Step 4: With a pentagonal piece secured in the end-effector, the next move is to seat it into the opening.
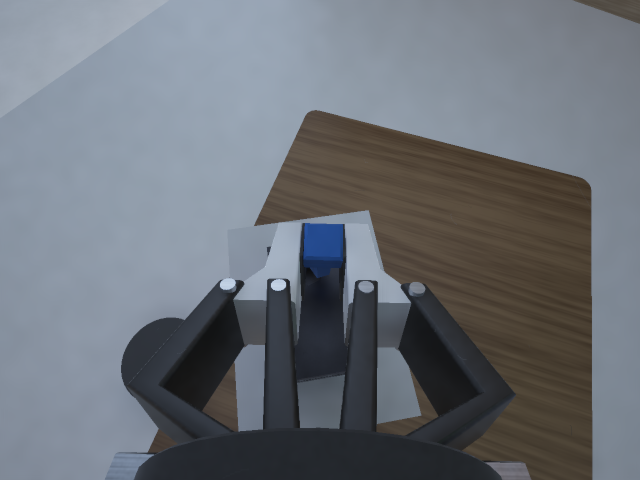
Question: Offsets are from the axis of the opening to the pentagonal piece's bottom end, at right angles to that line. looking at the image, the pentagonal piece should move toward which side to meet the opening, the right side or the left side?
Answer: the left side
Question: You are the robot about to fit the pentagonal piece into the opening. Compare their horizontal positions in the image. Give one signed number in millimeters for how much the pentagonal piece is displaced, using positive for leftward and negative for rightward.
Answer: -4.7 mm
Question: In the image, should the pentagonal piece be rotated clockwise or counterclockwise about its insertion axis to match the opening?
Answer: counterclockwise
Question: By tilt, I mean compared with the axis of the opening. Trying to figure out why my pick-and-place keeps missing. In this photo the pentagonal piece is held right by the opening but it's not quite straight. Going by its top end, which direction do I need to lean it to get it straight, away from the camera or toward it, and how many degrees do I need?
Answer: Away from the camera, 5.3°
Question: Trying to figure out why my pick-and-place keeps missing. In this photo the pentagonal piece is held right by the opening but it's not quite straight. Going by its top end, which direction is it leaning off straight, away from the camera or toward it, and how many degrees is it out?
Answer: Toward the camera, 5.3°
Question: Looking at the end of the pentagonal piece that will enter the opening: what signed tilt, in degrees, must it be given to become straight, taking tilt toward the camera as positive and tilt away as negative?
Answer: 5.3°
